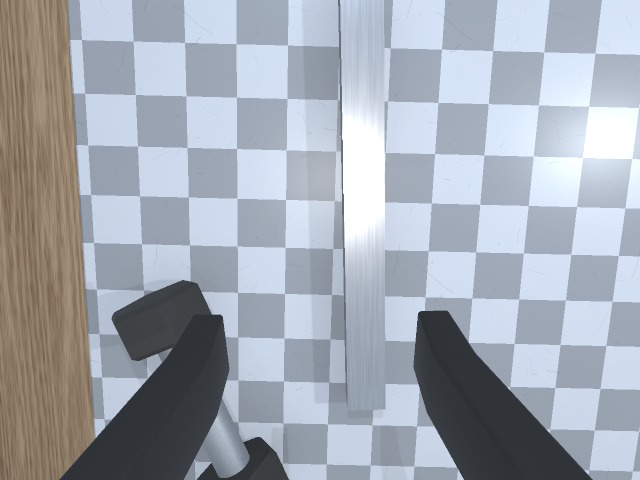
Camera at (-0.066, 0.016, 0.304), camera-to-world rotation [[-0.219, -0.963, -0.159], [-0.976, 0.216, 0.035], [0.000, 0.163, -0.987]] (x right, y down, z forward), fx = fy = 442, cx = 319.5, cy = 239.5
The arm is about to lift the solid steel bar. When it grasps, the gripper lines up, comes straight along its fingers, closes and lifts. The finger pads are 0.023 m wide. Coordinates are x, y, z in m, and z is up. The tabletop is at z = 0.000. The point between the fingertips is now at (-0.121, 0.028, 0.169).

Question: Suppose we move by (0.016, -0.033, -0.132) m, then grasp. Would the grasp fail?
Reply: Yes.

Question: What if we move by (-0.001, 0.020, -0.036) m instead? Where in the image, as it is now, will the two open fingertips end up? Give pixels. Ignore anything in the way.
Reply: (198, 321) and (349, 319)

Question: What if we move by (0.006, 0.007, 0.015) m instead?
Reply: (186, 349) and (397, 346)

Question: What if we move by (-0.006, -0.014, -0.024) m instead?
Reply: (279, 326) and (440, 323)

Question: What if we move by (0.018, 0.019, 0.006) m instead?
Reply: (147, 308) and (347, 305)

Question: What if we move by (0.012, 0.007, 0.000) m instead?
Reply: (196, 314) and (387, 311)

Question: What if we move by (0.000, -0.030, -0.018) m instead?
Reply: (316, 306) and (486, 303)

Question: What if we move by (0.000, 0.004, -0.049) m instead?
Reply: (241, 301) and (382, 298)

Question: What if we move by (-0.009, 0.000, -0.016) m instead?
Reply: (241, 348) and (410, 346)
